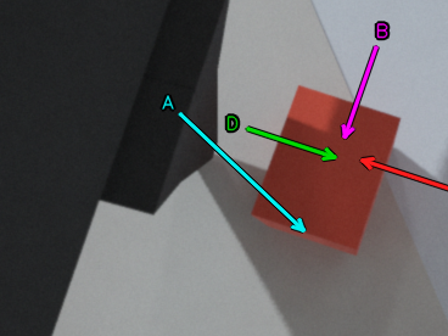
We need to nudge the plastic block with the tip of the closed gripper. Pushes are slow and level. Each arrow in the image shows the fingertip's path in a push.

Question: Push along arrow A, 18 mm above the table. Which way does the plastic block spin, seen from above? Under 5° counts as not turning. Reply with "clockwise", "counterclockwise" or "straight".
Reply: counterclockwise
